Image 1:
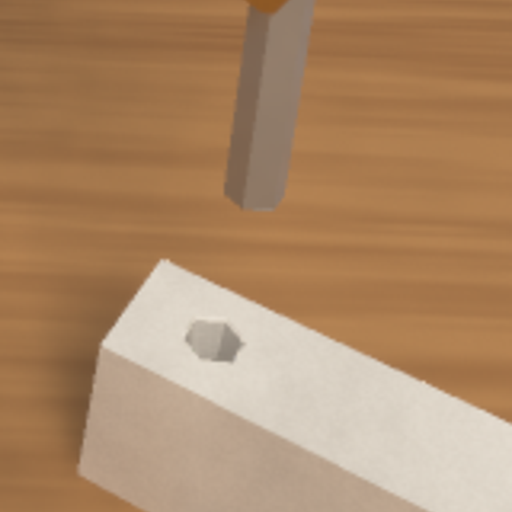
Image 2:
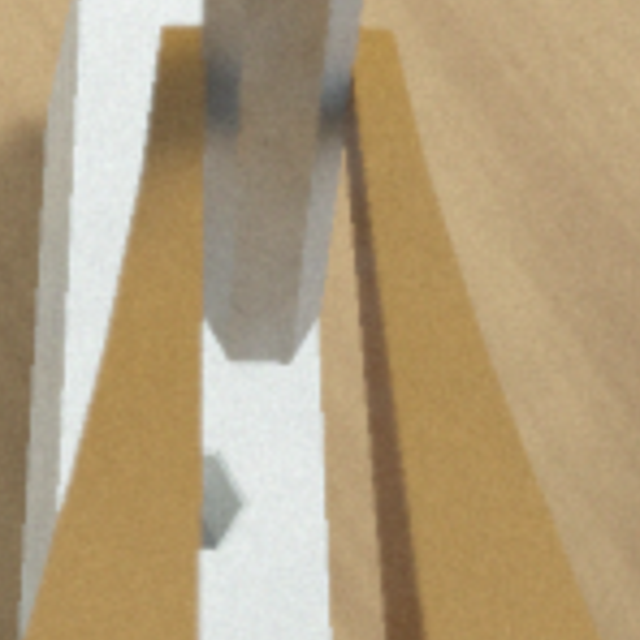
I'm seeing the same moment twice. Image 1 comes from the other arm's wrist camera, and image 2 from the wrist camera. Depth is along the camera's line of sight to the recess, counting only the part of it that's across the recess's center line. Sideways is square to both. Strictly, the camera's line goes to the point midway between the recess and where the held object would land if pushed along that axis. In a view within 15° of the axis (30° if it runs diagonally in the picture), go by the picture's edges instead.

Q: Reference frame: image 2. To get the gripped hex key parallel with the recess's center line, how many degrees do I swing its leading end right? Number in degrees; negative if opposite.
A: -6

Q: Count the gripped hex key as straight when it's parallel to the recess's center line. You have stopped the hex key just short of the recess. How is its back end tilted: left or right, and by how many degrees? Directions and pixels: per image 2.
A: Left, 6°

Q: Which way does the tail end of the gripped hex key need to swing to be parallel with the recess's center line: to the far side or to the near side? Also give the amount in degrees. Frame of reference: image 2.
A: 10° to the far side

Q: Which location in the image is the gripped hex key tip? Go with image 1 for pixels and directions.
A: [253, 197]

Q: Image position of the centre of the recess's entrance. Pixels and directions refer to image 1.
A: [213, 338]

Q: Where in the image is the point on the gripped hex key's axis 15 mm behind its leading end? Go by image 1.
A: [267, 102]

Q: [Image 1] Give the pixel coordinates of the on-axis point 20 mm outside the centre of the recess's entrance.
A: [236, 243]

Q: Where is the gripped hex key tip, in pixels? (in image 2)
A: [259, 314]

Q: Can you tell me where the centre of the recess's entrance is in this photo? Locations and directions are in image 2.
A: [188, 497]

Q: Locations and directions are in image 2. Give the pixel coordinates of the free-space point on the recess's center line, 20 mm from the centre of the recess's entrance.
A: [232, 385]

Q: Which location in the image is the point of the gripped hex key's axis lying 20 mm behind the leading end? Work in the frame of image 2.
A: [267, 196]

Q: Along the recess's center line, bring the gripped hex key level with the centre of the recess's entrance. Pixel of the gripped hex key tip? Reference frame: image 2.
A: [190, 488]

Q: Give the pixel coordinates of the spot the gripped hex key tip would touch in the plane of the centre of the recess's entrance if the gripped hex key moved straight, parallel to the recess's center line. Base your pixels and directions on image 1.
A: [218, 341]
